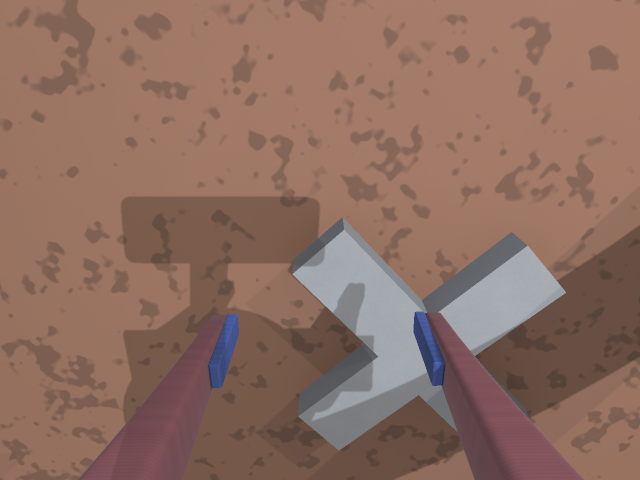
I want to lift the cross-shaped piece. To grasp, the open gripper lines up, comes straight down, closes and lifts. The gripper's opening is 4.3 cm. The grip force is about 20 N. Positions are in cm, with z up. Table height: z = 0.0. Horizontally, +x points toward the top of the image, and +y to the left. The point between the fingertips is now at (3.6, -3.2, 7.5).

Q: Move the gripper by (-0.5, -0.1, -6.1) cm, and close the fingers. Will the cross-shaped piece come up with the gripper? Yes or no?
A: No
